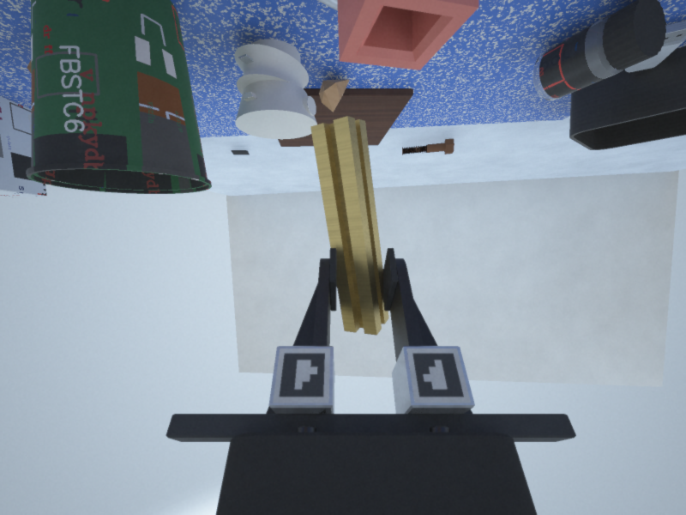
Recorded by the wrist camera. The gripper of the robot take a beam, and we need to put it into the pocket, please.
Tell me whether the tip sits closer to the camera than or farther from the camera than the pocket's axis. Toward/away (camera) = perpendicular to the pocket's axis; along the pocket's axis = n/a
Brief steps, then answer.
Tip at x=338, y=123, pocket at x=400, y=37
Gap along the axis ≈ 11.2 mm
Pushed straight in, it lands at x=337, y=91
Its miss has a component of 46.8 px farther from the camera
Scale that way ≈ 1.75 px/mm
Offset = 46.8 / 1.75 = 26.7 mm
Answer: Farther

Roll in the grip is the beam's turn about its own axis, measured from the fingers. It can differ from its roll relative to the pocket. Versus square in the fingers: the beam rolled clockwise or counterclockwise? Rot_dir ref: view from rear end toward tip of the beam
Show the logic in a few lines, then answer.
Across its tip, its midline runs from x=321, y=128 to x=356, y=118
Square in the fingers, that would run from x=318, y=127 to x=358, y=120
So it's rolled about 28° counterclockwise
Answer: Counterclockwise

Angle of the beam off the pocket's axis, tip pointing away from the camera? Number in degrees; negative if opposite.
-10

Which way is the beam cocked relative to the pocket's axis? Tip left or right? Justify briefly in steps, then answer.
Tip at x=338, y=123
50 mm back along its center line: x=357, y=254
If it were straight, that would be at x=343, y=259
The difference has a component of 12.8 px right
At about 2.52 px/mm, that's 12.8 / 2.52 = 5.1 mm
Its rear end leans asin(5.1 / 50) = 6° that way, so its tip points left
Answer: Left

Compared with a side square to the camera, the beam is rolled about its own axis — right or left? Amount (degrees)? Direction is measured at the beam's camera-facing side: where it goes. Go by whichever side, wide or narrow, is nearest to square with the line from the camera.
Left, 27°

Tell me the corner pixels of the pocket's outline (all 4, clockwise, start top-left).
x=384, y=12, x=443, y=21, x=412, y=57, x=363, y=52

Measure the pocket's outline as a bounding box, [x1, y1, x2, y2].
[363, 12, 443, 57]

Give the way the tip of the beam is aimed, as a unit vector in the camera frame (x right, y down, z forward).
[-0.15, -0.96, -0.25]
